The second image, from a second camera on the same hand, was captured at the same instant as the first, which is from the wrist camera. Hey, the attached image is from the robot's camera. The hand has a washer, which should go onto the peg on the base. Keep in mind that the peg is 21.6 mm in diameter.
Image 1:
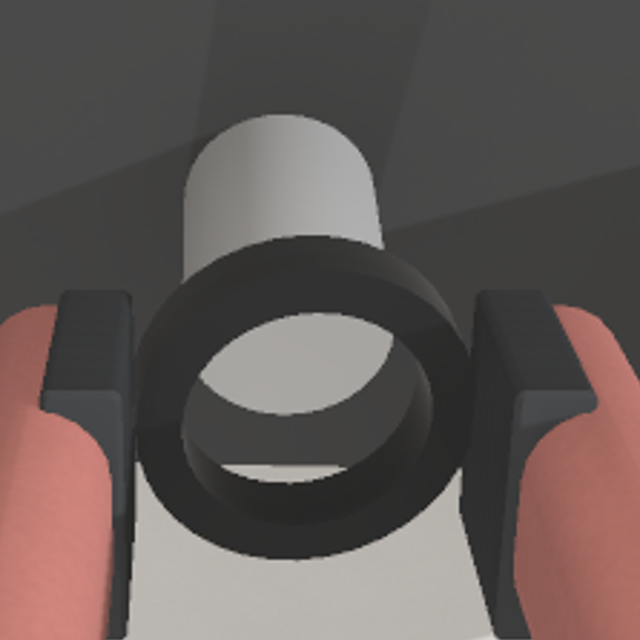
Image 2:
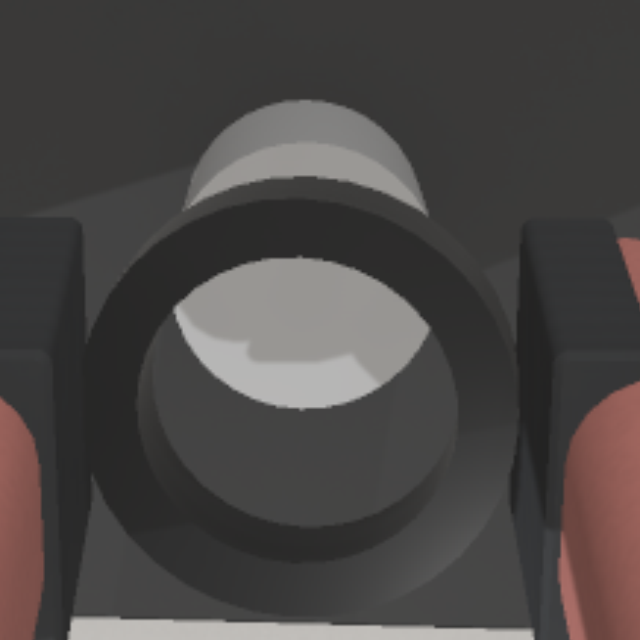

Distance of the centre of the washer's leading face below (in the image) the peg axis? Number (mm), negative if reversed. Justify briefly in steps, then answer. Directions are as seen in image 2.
Leading end at (305, 381), peg at (305, 277)
Gap along the axis ≈ 15.4 mm
Pushed straight on, it lands at (304, 333)
Its miss has a component of 56.3 px toward the bottom of the picture
Scale that way ≈ 12.28 px/mm
Offset = 56.3 / 12.28 = 4.6 mm
Answer: 4.6
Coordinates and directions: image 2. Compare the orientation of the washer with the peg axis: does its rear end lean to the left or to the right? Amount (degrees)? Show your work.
Leading end at (305, 381)
10 mm back along its center line: (291, 428)
If it were straight, that would be at (306, 418)
The difference has a component of 14.9 px to the left
At about 14.58 px/mm, that's 14.9 / 14.58 = 1.0 mm
Its rear end leans asin(1.0 / 10) = 6° that way, so its leading end points to the right
Answer: left, 6°
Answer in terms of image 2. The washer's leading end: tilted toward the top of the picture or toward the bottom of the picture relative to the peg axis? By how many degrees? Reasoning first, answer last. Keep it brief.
Leading end at (305, 381)
10 mm back along its center line: (291, 428)
If it were straight, that would be at (306, 418)
The difference has a component of 10.4 px toward the bottom of the picture
At about 14.1 px/mm, that's 10.4 / 14.1 = 0.7 mm
Its rear end leans asin(0.7 / 10) = 4° that way, so its leading end points toward the top of the picture
Answer: up, 4°
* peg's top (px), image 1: (288, 330)
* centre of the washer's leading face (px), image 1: (296, 383)
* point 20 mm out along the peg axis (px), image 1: (296, 452)
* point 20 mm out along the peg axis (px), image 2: (306, 335)
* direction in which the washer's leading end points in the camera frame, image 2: [0.09, -0.25, 0.96]
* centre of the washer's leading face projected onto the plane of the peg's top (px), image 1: (289, 292)
